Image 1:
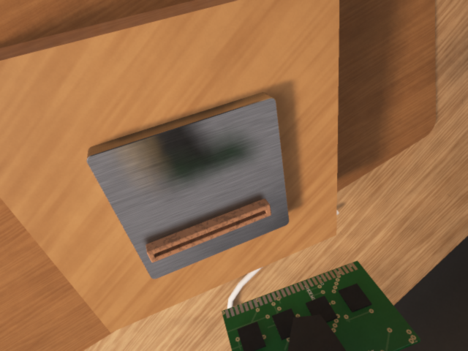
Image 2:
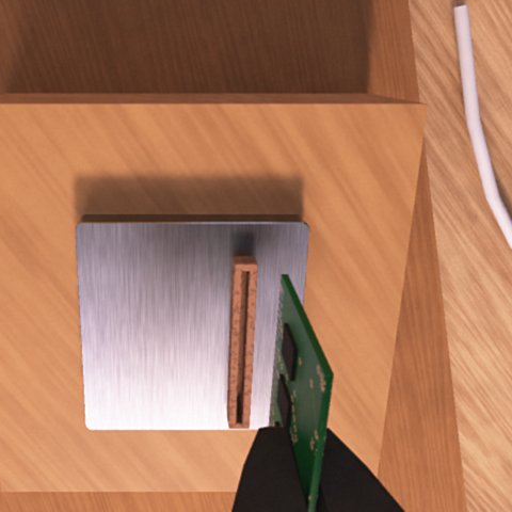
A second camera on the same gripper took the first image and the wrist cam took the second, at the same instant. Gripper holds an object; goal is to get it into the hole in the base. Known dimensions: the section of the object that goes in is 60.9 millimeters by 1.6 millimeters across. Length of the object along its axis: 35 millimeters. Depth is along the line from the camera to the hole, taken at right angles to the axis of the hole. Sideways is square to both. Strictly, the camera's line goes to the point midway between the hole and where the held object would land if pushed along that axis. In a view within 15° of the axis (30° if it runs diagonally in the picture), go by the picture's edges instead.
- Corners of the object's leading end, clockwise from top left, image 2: [280, 277], [287, 277], [270, 463], [264, 464]
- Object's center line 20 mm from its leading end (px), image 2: [293, 440]
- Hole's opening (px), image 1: [212, 233]
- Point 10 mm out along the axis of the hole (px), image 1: [218, 246]

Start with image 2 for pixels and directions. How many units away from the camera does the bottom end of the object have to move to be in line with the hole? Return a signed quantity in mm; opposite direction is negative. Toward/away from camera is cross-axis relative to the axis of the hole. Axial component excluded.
20.1

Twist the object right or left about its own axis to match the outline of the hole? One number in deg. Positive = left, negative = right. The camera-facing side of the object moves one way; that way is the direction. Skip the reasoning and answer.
0.0
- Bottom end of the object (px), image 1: [291, 285]
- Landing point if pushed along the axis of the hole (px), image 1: [250, 220]
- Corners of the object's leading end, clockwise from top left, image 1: [223, 309], [355, 261], [354, 263], [224, 312]
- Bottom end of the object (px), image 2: [275, 377]

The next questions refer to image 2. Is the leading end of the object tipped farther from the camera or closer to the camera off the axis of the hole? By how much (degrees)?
4.2° closer

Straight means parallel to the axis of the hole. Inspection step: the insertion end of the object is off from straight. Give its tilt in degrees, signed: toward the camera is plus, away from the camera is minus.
4.2°
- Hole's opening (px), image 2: [242, 350]

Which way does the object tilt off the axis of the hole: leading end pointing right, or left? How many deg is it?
1.1° right
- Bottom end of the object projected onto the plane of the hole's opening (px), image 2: [248, 296]

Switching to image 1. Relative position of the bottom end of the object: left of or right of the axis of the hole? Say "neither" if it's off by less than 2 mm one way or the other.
Right

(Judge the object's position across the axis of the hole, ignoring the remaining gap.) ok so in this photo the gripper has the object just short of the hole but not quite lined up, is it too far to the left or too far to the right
too far to the right
